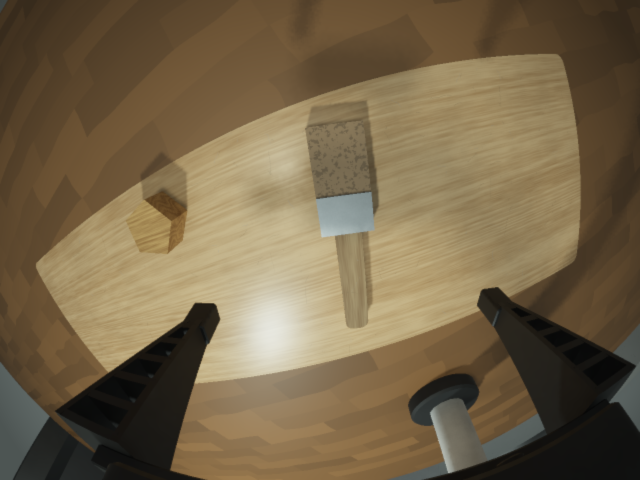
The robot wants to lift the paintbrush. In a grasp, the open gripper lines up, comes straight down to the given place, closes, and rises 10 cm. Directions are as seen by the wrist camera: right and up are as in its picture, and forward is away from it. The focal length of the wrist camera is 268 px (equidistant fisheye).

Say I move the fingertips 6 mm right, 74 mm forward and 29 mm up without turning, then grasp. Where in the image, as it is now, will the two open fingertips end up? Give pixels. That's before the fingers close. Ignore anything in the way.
(269, 236) and (425, 230)

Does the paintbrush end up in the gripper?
No.

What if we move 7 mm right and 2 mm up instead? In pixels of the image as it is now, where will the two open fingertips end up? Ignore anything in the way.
(236, 306) and (492, 290)

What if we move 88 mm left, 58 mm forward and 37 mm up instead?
(134, 224) and (274, 213)
